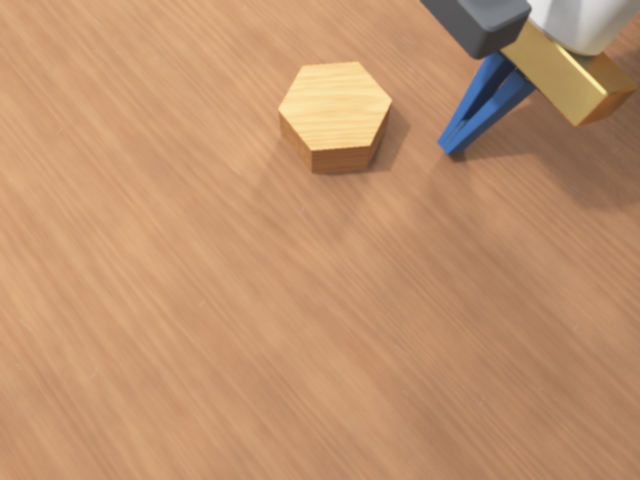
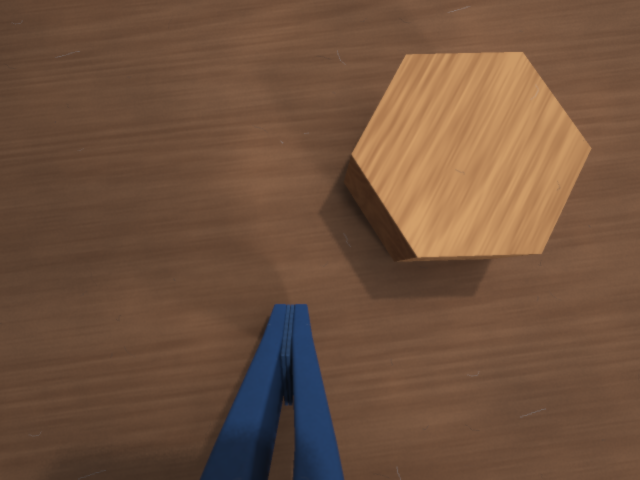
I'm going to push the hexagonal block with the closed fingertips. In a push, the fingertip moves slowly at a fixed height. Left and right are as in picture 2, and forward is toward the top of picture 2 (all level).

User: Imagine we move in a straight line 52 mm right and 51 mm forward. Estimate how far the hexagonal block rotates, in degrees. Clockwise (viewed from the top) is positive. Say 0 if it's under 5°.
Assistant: 0
